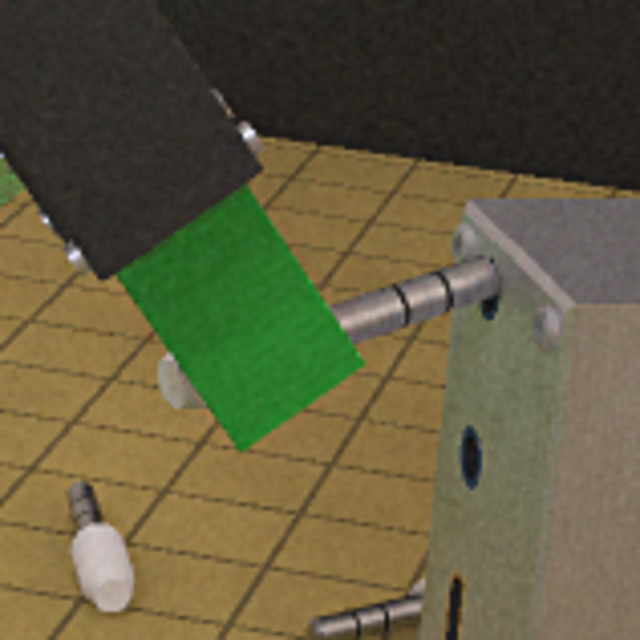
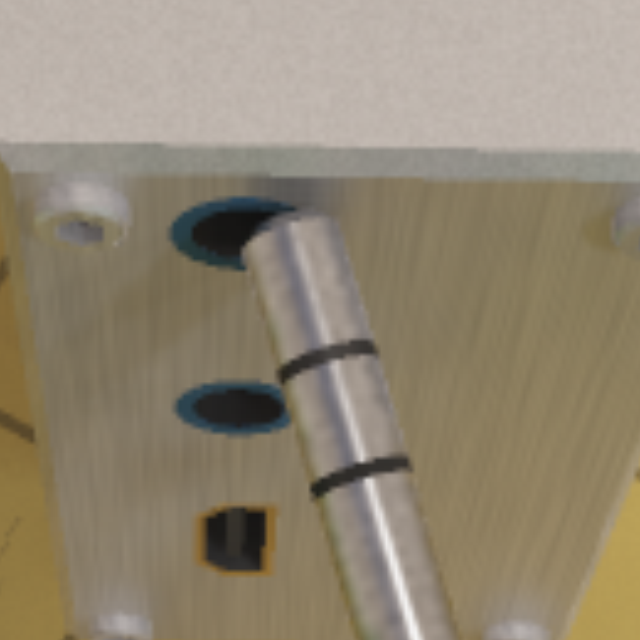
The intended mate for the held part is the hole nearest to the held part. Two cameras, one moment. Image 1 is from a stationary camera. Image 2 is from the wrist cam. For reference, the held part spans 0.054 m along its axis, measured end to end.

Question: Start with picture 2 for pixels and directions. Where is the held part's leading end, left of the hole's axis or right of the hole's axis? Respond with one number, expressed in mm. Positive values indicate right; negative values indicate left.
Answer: 3

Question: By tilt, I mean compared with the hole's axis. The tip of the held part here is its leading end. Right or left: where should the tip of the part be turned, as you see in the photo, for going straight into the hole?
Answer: right

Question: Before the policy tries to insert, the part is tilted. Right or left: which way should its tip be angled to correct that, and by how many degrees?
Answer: Right, 17 degrees

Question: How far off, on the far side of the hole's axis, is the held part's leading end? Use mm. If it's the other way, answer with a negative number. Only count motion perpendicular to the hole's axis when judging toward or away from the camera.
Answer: -3

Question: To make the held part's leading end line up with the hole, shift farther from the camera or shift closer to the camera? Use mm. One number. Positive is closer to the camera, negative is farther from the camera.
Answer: -3

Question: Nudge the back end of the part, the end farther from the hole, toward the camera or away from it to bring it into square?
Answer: Toward the camera

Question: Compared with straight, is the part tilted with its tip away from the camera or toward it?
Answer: It's tilted with its tip toward the camera.
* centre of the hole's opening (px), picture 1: [488, 288]
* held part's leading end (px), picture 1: [490, 274]
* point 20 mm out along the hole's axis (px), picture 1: [359, 290]
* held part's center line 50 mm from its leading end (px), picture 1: [197, 374]
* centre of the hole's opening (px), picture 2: [244, 234]
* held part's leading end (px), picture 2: [285, 224]
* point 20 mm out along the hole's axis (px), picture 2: [238, 526]
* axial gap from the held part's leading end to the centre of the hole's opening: 1 mm
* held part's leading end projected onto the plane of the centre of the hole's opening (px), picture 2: [285, 211]
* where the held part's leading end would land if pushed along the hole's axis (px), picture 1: [496, 274]
